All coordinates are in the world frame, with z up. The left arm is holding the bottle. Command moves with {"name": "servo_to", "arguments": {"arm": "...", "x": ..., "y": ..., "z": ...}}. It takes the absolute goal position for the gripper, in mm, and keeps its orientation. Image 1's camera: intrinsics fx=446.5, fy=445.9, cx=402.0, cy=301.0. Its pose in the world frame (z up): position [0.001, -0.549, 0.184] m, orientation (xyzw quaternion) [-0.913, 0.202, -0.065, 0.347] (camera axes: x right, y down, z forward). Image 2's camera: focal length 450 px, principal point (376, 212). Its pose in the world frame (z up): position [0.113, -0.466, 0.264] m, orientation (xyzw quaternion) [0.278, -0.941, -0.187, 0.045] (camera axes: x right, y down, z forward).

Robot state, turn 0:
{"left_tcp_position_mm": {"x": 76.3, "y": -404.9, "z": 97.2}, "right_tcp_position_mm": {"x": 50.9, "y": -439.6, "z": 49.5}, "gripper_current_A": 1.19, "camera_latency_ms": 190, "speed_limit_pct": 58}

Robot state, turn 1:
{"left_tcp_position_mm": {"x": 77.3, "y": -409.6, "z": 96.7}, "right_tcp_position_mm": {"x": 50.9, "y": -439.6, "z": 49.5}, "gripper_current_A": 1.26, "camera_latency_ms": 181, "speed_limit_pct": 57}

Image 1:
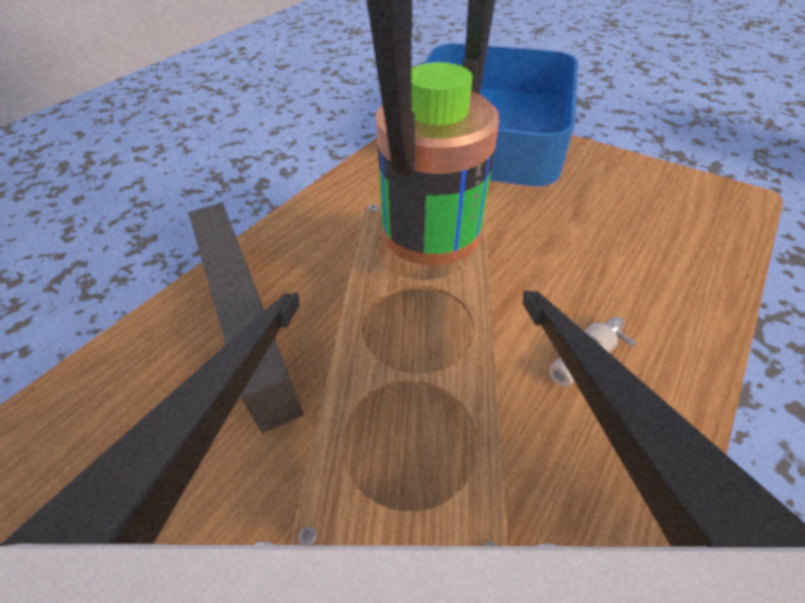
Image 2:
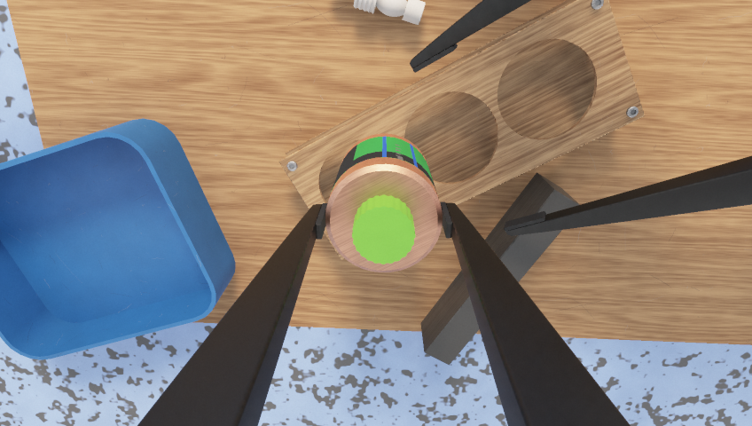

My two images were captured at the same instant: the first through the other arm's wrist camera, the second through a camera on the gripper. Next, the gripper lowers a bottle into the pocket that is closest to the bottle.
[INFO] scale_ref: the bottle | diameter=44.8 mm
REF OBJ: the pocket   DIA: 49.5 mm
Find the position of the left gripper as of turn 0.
{"x": 76.3, "y": -404.9, "z": 97.2}

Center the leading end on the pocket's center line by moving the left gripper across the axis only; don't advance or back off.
{"name": "servo_to", "arguments": {"arm": "left", "x": 81.2, "y": -394.8, "z": 96.7}}

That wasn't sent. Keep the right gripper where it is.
{"name": "servo_to", "arguments": {"arm": "right", "x": 50.9, "y": -439.6, "z": 49.5}}
